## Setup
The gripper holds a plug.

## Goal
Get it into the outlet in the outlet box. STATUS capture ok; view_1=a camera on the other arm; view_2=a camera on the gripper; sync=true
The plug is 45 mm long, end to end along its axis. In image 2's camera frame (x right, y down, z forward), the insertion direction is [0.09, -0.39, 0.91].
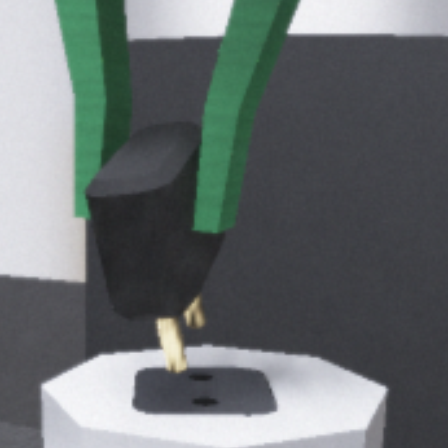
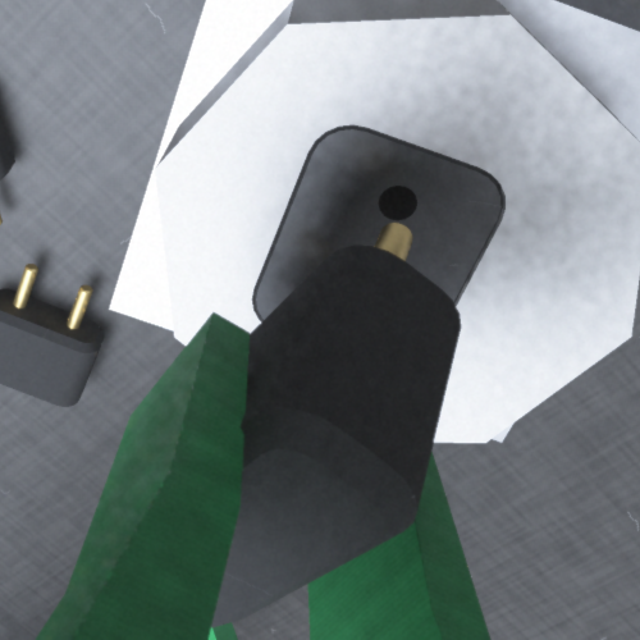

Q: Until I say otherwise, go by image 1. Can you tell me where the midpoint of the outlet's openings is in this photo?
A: (203, 388)

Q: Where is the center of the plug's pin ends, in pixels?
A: (187, 345)

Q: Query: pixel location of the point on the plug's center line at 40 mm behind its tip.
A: (152, 171)

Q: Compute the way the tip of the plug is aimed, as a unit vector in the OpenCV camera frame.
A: [0.18, 0.85, 0.50]

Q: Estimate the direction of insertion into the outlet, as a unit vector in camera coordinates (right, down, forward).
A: [-0.02, 0.96, 0.27]

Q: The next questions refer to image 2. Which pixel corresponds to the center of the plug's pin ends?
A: (356, 271)

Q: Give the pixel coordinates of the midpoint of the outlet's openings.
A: (373, 255)

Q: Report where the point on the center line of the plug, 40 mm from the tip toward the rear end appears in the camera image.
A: (256, 506)

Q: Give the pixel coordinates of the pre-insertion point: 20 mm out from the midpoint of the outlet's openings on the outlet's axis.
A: (379, 329)

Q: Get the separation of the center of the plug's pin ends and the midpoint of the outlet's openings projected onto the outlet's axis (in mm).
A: 9.4 mm

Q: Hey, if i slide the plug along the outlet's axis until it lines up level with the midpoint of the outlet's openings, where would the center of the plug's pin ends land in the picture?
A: (355, 241)

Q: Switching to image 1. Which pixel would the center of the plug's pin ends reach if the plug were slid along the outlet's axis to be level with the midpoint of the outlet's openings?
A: (187, 387)

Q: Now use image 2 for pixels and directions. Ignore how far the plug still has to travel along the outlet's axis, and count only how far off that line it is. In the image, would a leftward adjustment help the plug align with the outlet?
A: No

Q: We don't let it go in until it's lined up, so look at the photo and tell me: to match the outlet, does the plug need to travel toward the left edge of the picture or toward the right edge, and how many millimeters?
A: Toward the right edge, 2.6 mm

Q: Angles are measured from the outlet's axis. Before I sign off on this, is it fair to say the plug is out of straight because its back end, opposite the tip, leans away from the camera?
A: Yes

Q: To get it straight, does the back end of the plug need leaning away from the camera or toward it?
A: Toward the camera

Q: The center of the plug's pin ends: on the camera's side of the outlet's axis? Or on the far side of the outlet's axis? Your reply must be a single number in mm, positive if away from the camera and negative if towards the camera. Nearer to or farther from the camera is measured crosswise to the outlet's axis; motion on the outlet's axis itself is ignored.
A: -2.7

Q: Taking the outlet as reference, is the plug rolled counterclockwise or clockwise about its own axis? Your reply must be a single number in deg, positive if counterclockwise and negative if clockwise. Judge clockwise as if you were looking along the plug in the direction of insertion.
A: -16

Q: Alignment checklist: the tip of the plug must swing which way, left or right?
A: left

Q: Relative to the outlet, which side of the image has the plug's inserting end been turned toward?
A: Right

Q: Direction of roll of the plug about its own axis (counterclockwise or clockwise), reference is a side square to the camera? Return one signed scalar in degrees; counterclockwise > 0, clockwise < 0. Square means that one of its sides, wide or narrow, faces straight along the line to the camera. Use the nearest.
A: -18
